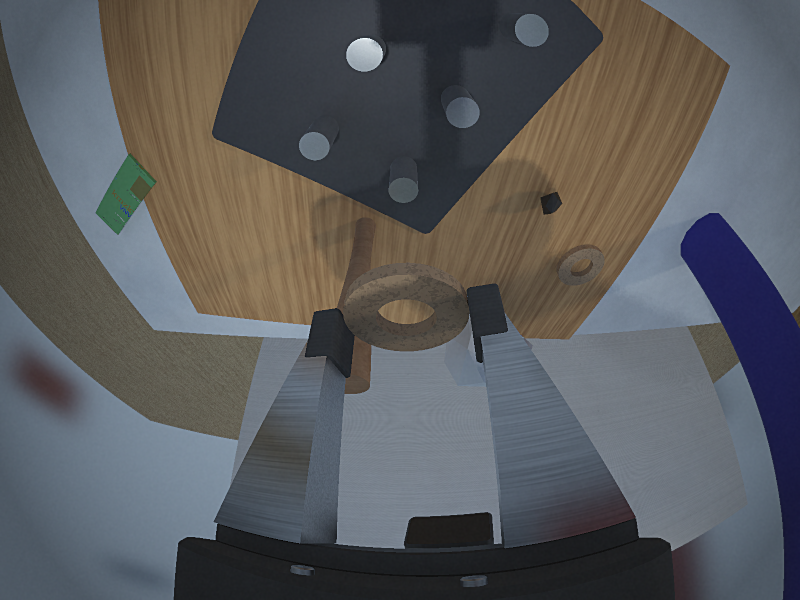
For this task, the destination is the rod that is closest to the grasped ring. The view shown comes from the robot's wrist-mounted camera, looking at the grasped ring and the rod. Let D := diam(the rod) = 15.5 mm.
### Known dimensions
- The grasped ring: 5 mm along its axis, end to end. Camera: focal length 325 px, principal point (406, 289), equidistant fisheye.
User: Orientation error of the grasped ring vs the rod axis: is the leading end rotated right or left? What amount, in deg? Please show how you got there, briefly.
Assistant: Leading end at (406, 306)
10 mm back along its center line: (406, 330)
If it were straight, that would be at (406, 330)
The difference has a component of 0.0 px left
At about 3.07 px/mm, that's 0.0 / 3.07 = 0.0 mm
Its back end leans asin(0.0 / 10) = 0° that way
Final answer: 0°
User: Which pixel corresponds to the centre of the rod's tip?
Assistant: (403, 190)
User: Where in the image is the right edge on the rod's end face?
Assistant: (418, 190)
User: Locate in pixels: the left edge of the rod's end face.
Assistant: (388, 190)
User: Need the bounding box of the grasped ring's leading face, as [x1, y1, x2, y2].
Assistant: [345, 262, 467, 339]
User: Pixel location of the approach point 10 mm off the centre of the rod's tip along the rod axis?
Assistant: (403, 200)
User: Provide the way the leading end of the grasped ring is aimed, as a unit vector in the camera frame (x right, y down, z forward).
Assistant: [0.00, -0.75, 0.67]
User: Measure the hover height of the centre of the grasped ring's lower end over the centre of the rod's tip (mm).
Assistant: 77.0 mm
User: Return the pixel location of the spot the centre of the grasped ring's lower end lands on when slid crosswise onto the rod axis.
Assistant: (402, 307)
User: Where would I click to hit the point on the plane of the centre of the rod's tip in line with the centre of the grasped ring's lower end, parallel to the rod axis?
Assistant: (406, 190)
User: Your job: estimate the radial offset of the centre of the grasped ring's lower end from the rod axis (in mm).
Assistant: 1.5 mm
